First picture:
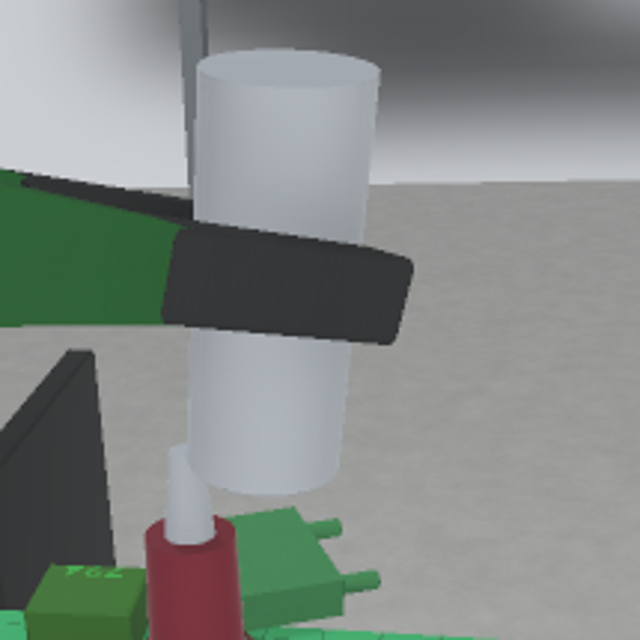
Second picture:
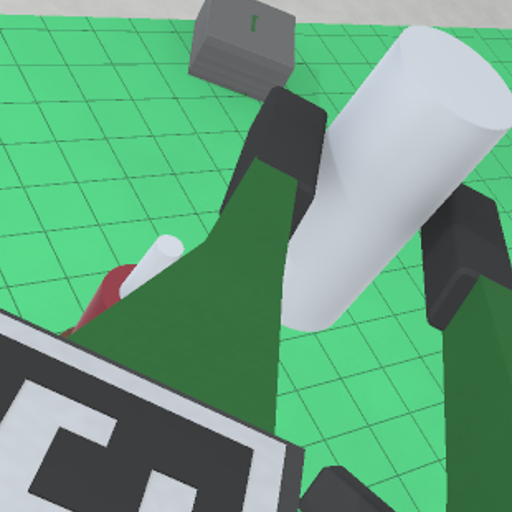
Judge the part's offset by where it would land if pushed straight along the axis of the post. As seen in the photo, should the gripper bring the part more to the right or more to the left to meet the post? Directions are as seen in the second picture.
It should bring it more to the left.
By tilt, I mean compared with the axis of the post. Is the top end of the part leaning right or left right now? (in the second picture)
Right
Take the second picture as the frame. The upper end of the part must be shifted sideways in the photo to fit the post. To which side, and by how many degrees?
Left, 4.7°
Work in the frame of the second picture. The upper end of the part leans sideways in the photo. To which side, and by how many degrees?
Right, 4.7°
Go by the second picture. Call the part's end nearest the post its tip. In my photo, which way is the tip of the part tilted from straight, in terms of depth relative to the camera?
Toward the camera
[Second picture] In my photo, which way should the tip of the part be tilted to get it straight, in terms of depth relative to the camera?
Away from the camera
